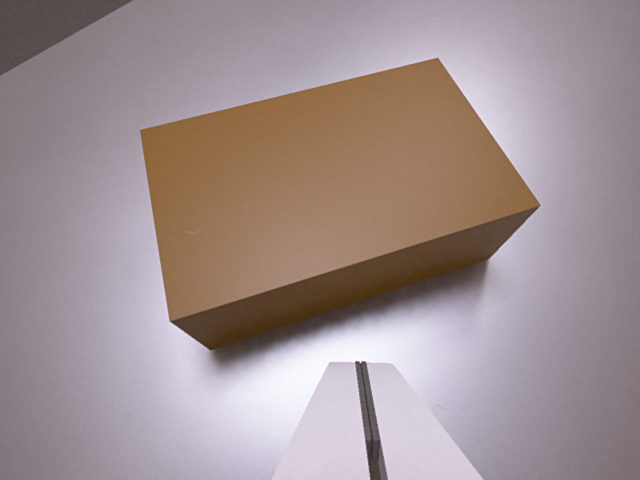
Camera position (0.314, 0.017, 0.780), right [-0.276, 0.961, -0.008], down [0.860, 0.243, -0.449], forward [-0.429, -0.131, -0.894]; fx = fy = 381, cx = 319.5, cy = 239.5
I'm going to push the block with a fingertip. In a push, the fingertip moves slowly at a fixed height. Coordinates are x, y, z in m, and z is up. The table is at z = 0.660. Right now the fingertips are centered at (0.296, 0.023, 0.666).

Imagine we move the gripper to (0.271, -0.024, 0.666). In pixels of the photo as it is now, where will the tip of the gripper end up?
(237, 252)

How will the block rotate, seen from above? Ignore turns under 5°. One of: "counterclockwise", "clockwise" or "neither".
clockwise
